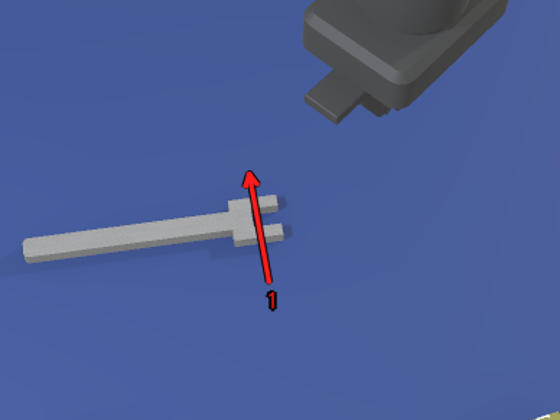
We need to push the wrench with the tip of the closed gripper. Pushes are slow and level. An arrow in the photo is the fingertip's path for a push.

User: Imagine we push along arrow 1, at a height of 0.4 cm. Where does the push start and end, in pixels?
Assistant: From (269, 281) to (249, 173)

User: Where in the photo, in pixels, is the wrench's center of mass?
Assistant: (164, 232)

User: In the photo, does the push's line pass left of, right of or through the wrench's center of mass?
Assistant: Right of it

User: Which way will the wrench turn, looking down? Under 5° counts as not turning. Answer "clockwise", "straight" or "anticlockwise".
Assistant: anticlockwise
